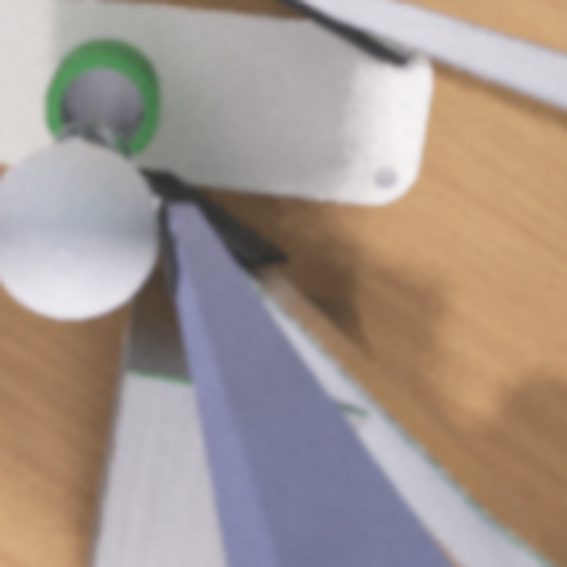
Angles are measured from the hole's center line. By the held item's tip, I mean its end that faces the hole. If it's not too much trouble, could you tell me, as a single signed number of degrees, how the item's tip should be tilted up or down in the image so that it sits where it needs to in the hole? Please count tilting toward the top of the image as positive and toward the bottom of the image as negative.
-3.0°

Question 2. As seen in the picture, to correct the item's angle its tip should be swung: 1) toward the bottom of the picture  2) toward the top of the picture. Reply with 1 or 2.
1

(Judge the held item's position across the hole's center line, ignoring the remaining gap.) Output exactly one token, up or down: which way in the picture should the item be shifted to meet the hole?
up

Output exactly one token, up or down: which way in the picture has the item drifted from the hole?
down

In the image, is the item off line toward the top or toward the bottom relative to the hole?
Toward the bottom
